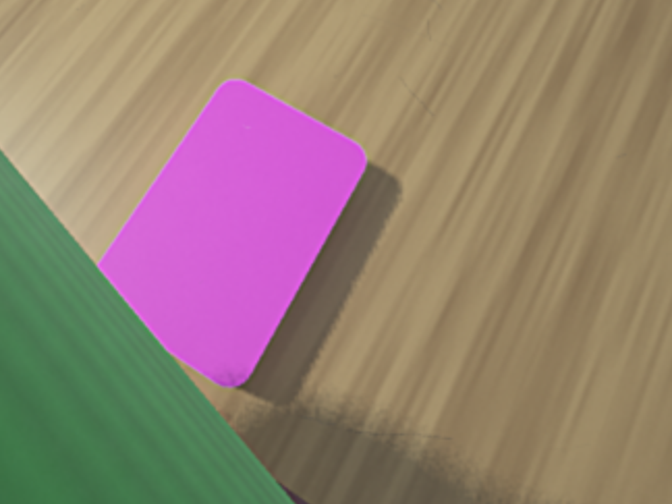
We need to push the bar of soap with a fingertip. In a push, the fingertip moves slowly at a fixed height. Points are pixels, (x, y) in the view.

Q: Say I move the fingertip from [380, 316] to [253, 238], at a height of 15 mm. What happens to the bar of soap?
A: It slides along with almost no turn.
